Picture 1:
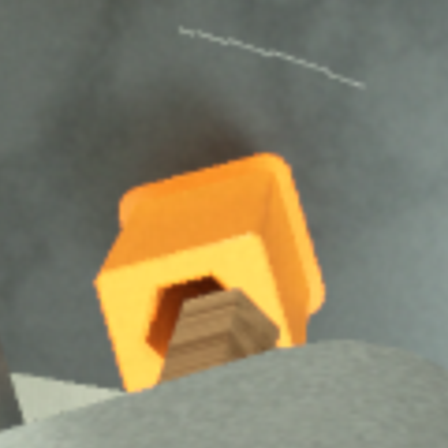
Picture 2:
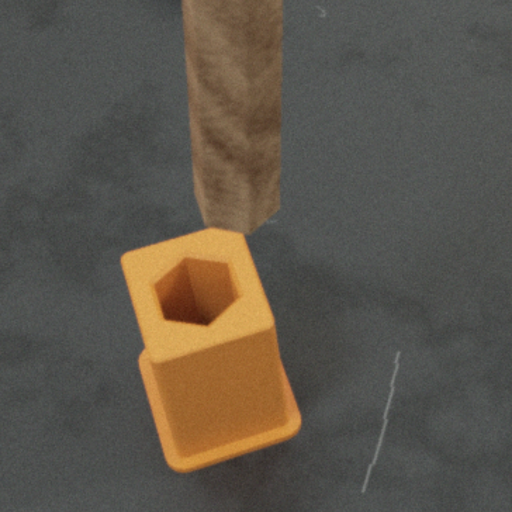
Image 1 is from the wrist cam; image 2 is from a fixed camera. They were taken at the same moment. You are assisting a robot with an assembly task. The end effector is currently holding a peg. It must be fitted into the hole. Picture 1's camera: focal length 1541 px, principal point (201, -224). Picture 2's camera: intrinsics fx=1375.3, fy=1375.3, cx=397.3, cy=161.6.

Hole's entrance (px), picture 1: (197, 330)
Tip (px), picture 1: (225, 342)
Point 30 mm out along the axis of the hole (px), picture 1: (167, 431)
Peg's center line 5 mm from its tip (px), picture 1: (222, 355)
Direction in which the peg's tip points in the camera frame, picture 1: [0.08, 0.08, 0.99]
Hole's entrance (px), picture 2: (195, 288)
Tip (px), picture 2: (237, 202)
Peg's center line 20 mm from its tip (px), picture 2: (234, 110)
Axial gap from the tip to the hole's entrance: 29.4 mm
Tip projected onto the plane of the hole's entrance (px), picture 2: (256, 317)
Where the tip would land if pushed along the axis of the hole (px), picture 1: (246, 255)
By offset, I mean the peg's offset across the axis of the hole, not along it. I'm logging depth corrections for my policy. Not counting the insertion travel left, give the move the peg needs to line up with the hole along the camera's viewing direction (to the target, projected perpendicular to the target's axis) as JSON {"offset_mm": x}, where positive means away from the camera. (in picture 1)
{"offset_mm": 11.0}
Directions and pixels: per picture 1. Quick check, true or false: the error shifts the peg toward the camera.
True
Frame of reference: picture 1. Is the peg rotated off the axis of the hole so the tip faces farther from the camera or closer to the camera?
Farther
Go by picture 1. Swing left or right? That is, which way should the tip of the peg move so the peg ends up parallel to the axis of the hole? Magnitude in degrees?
0°
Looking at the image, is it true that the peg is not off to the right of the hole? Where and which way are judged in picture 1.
No
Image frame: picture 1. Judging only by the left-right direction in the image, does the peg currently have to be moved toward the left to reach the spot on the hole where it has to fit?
Yes
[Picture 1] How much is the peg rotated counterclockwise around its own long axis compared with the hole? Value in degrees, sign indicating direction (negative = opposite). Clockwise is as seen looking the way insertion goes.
0
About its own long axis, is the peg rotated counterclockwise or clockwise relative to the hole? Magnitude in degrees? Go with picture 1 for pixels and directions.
0°
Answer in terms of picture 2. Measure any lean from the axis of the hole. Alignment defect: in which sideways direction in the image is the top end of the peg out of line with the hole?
Right
